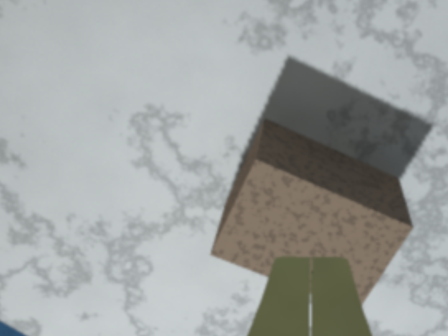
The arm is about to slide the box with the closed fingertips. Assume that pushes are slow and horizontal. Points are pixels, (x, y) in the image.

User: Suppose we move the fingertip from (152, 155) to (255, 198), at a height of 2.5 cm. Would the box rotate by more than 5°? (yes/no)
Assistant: no
